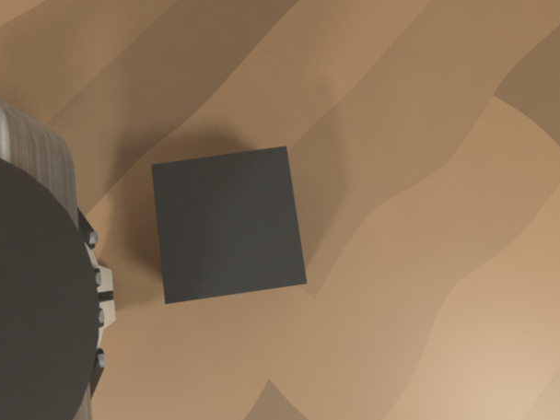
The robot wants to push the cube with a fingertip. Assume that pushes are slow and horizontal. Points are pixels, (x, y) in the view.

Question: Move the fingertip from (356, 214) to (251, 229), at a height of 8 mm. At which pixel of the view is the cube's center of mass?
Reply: (233, 227)

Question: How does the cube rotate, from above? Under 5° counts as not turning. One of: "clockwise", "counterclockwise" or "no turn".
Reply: no turn
